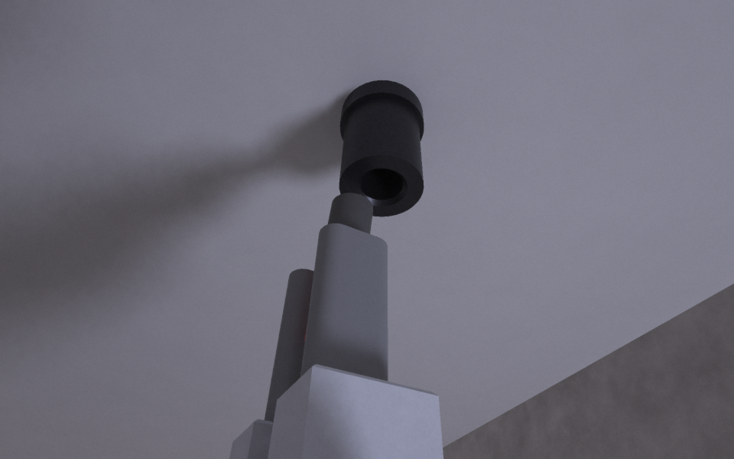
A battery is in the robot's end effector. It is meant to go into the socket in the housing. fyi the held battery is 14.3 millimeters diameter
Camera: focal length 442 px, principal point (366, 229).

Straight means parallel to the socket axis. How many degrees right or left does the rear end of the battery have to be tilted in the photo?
4° right.

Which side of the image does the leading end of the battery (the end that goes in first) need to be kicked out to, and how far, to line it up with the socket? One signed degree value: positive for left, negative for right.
4°

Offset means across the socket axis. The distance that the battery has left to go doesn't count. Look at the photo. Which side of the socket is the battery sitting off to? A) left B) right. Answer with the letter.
A
